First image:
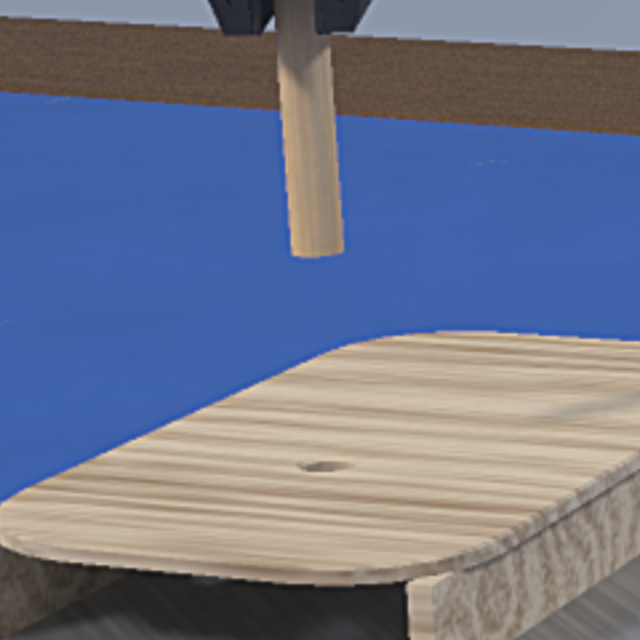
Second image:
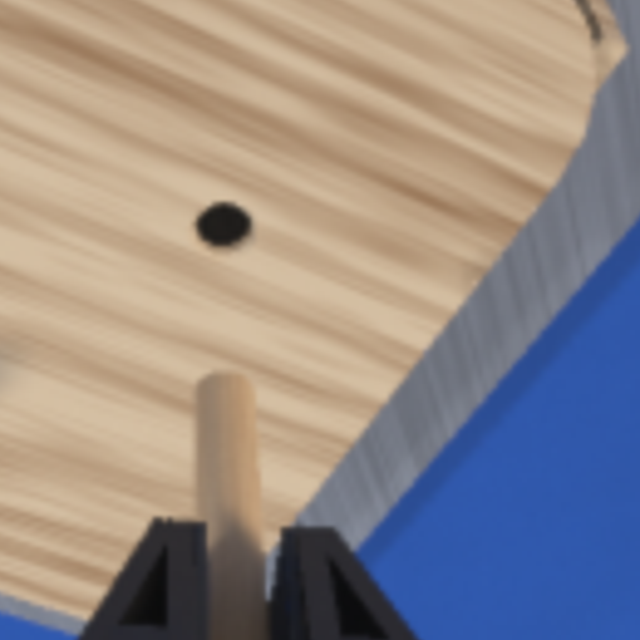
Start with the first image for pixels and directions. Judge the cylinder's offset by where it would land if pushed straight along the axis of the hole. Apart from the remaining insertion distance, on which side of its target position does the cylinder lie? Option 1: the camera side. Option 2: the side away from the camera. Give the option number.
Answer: 2

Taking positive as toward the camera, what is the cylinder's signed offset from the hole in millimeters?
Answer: -2.4 mm
